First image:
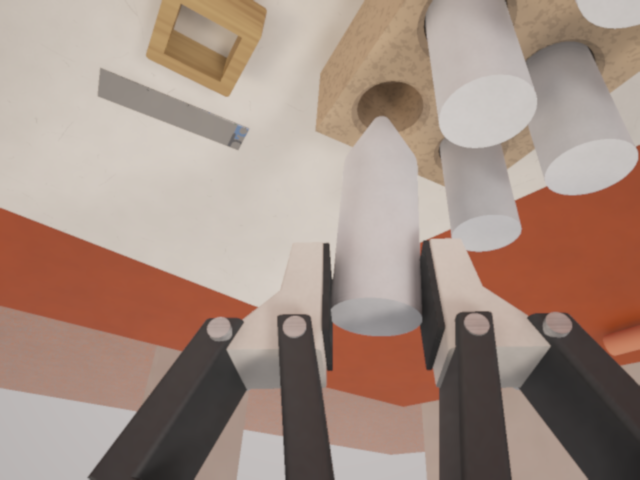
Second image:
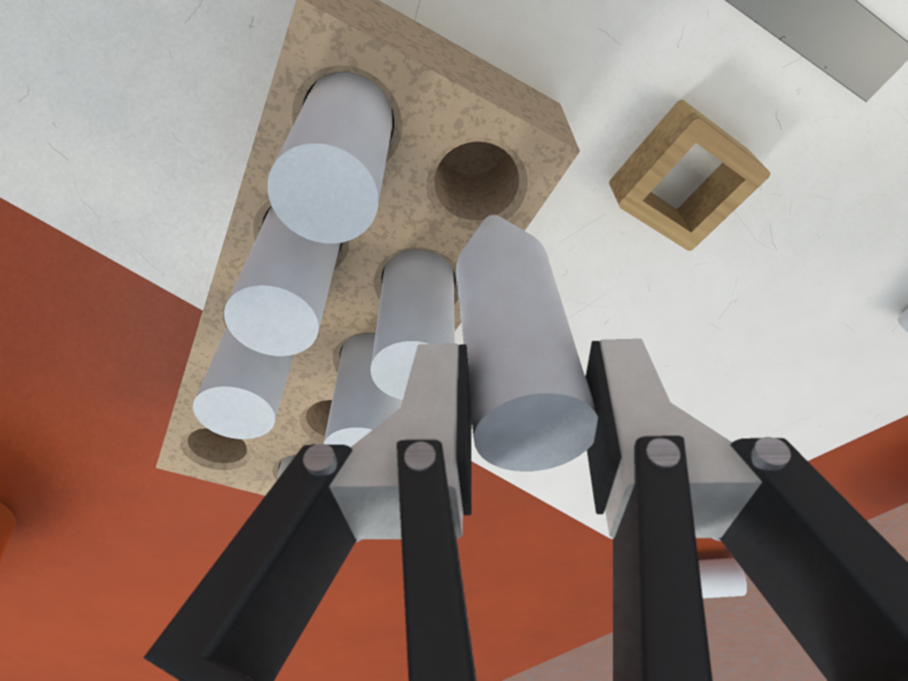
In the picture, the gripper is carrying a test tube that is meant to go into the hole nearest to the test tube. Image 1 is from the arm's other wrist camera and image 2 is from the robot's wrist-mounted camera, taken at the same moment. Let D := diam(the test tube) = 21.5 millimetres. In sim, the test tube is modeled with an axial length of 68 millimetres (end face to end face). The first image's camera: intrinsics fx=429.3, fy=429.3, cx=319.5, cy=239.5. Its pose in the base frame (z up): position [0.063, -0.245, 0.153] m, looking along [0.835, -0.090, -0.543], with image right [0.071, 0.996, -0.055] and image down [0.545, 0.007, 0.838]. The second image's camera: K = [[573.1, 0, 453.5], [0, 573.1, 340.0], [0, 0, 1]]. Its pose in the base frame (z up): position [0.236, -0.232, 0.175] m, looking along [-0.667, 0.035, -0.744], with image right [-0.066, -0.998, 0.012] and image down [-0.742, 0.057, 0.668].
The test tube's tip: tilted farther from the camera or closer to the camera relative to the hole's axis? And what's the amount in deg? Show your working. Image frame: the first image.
Tip at (381, 123)
50 mm back along its center line: (377, 253)
If it were straight, that would be at (385, 256)
The difference has a component of 2.5 px closer to the camera
At about 2.0 px/mm, that's 2.5 / 2.0 = 1.2 mm
Its rear end leans asin(1.2 / 50) = 1° that way, so its tip points farther from the camera
=> Farther, 1 degree
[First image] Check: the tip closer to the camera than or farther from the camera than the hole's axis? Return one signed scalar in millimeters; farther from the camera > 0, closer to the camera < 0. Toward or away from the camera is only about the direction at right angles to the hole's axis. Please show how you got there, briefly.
The first image: tip at (381, 123), hole at (390, 113)
The second image: tip at (492, 224), hole at (477, 186)
Let g be the gap along the axis, d the offset away from the first image's camera, and s the offset to the right in the first image
s ≈ -3.0 mm
In the first image it looks 2.8 mm out along the axis: 0.65 g + 0.76 d + 0.01 s = 2.8
In the second image it looks 9.8 mm out along the axis: 0.45 g - 0.89 d + 0.04 s = 9.8
Solving: g = 10.9 mm, d = -5.6 mm
=> -5.6
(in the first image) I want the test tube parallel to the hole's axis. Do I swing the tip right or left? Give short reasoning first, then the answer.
Tip at (381, 123)
50 mm back along its center line: (377, 253)
If it were straight, that would be at (385, 256)
The difference has a component of 8.6 px left
At about 3.91 px/mm, that's 8.6 / 3.91 = 2.2 mm
Its rear end leans asin(2.2 / 50) = 3° that way, so its tip points right
=> Left
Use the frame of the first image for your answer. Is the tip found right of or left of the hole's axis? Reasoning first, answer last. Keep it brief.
Tip at (381, 123), hole at (390, 113)
Gap along the axis ≈ 10.8 mm
Pushed straight in, it lands at (380, 100)
Its miss has a component of 8.8 px left
Scale that way ≈ 2.98 px/mm
Offset = 8.8 / 2.98 = 3.0 mm
=> Left
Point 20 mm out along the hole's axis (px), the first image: (392, 155)
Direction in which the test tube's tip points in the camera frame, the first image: [0.10, -0.83, 0.56]
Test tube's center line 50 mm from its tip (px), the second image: (521, 361)
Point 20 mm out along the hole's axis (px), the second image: (480, 225)
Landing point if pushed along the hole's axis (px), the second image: (490, 203)
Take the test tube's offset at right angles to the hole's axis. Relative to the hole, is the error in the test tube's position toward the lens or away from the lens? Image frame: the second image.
Away from the lens
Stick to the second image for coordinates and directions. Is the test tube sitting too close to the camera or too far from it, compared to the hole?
Too far
